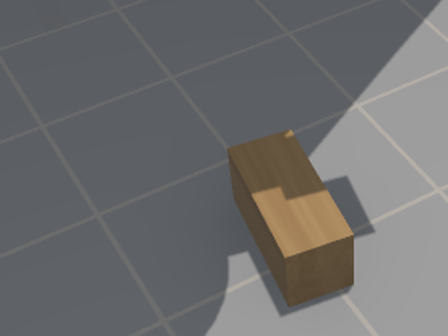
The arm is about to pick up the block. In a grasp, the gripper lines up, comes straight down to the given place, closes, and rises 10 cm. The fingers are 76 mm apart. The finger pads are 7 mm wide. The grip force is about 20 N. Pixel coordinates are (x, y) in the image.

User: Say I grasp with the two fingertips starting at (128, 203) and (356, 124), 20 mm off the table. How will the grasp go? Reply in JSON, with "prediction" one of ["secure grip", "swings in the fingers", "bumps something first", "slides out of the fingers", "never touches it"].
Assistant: {"prediction": "secure grip"}
